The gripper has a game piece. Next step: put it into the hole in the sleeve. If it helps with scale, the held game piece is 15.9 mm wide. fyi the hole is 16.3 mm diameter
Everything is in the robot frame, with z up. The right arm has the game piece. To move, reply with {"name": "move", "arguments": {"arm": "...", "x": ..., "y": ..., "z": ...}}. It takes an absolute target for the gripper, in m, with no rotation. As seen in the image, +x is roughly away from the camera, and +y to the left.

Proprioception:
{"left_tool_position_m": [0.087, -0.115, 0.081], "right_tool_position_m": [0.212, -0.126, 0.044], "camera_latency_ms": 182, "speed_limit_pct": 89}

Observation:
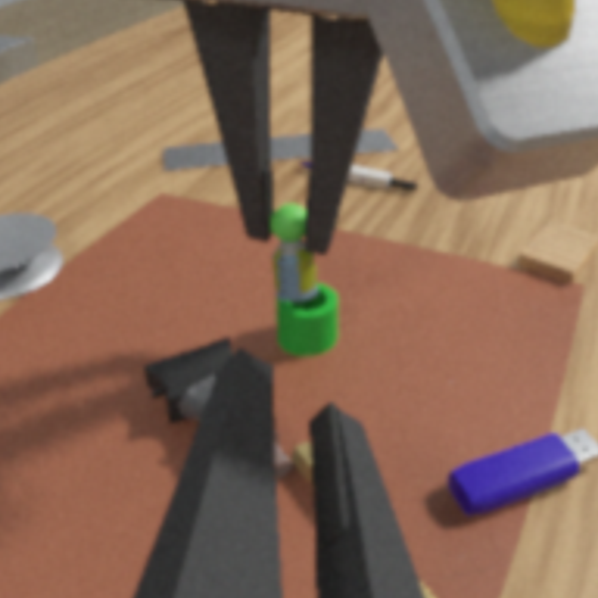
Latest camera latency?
182 ms
